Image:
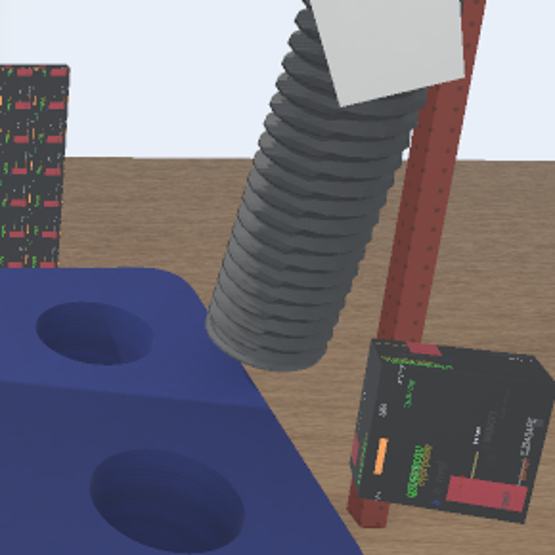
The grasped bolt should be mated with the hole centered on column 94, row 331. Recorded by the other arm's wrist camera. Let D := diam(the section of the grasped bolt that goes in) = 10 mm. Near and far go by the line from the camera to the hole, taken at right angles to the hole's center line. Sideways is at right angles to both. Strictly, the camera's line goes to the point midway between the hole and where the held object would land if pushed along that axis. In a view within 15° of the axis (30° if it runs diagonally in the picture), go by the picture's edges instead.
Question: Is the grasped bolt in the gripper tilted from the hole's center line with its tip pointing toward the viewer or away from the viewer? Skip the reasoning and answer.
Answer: away
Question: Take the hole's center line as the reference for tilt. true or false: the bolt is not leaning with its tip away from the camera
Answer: false
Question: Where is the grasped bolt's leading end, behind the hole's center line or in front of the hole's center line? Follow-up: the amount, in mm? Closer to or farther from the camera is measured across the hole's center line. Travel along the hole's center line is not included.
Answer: in front, 0.6 mm
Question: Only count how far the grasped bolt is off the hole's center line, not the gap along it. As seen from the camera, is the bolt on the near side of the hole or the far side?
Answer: near
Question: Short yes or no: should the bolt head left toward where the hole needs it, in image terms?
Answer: Yes
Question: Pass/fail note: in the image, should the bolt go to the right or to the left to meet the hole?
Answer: To the left
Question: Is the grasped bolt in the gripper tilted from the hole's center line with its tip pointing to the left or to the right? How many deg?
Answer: left, 3 degrees
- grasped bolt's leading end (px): (262, 336)
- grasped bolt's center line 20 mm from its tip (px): (336, 127)
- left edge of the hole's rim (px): (37, 320)
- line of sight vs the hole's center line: 58 degrees
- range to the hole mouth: 9.1 cm
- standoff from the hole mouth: 3.2 mm
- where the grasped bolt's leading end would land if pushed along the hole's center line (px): (255, 367)
